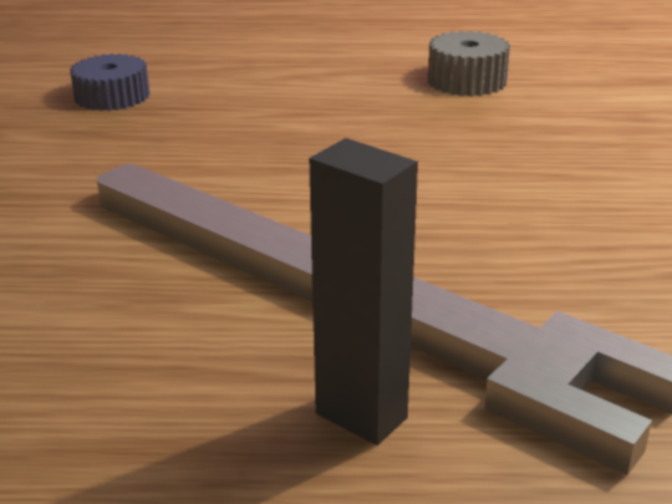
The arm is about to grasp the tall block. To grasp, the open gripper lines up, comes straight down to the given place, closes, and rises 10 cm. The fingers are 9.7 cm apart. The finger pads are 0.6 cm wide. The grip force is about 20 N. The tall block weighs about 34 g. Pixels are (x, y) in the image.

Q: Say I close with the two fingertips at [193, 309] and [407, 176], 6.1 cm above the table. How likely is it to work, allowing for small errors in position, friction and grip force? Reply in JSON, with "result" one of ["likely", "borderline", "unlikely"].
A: {"result": "borderline"}
